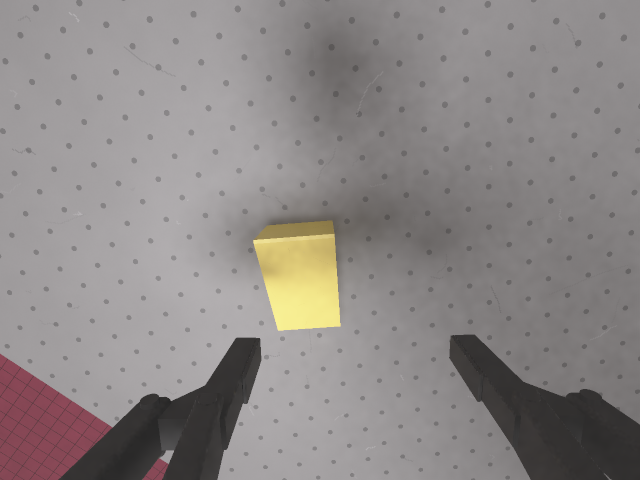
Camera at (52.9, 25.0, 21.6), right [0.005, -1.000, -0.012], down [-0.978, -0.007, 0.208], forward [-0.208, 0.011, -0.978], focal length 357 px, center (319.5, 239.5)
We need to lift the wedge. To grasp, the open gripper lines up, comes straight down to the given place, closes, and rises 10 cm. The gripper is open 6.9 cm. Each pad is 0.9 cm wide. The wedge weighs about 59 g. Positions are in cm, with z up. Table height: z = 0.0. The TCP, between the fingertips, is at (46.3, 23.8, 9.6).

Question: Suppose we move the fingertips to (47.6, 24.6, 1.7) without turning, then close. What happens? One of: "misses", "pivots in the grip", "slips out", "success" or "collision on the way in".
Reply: collision on the way in
